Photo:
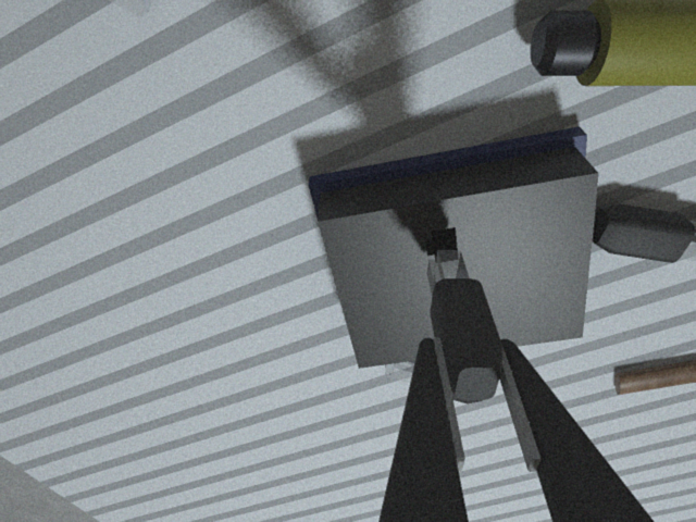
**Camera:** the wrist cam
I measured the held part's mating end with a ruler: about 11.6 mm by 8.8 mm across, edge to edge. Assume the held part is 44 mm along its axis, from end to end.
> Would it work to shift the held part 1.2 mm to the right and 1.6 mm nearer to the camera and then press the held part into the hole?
Not yet. Turn the held part 13 degrees anticlockwise, as seen from its back end. Then make that move, and guide it straight in.

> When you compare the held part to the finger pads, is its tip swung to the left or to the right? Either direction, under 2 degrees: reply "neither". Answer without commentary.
neither
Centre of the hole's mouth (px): [445, 245]
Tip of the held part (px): [446, 266]
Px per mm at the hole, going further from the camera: 2.7
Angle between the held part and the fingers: 0 degrees
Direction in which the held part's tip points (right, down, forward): [0.00, -0.59, 0.81]
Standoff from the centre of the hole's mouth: 7.7 mm
